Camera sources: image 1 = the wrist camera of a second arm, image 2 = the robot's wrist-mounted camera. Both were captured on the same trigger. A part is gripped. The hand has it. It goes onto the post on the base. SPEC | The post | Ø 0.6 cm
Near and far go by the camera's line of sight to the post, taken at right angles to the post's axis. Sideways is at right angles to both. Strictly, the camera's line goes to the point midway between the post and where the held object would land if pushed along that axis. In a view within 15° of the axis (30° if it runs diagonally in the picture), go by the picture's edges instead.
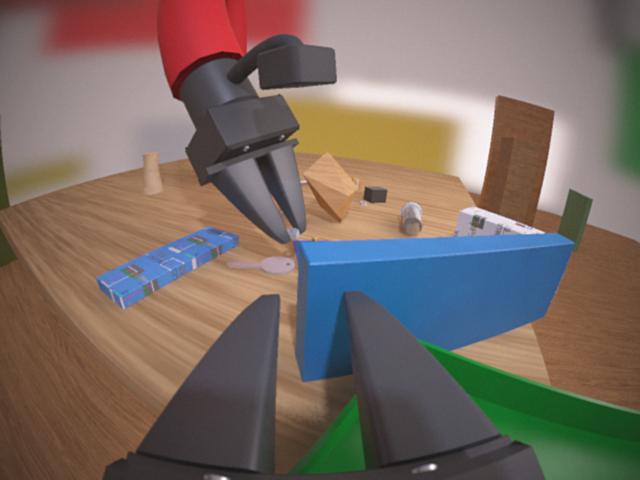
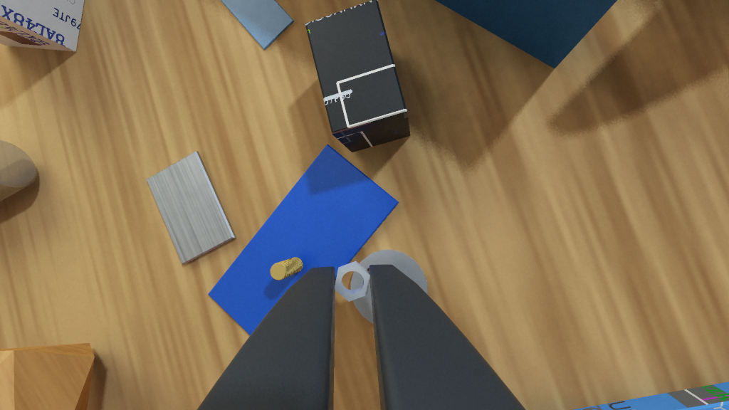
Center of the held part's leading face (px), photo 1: (292, 236)
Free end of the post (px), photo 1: (315, 237)
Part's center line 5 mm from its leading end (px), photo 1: (291, 231)
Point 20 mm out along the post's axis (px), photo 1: (316, 215)
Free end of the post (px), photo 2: (278, 271)
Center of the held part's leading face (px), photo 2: (352, 279)
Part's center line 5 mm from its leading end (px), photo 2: (352, 282)
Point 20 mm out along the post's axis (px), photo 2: (249, 282)
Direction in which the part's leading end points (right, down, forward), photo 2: [-0.04, 0.03, 1.00]
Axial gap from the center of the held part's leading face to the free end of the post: 7.6 mm
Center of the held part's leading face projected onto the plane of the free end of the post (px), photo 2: (356, 274)
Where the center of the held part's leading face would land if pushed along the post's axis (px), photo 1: (292, 245)

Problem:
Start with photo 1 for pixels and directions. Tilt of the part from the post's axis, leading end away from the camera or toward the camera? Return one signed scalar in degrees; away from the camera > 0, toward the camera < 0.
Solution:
8

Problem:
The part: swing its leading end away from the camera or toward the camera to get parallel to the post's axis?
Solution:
Toward

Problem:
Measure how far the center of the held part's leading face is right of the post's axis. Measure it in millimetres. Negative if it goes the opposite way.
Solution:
-18.3

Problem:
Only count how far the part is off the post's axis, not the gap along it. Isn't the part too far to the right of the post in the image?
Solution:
No

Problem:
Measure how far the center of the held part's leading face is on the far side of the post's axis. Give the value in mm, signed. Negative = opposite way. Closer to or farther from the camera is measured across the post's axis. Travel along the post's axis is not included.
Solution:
-19.6

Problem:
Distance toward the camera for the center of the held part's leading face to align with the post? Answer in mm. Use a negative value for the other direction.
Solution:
-19.6

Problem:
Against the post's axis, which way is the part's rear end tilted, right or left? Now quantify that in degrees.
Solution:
Left, 8 degrees

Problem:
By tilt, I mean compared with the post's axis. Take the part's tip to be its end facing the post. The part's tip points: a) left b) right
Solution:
b
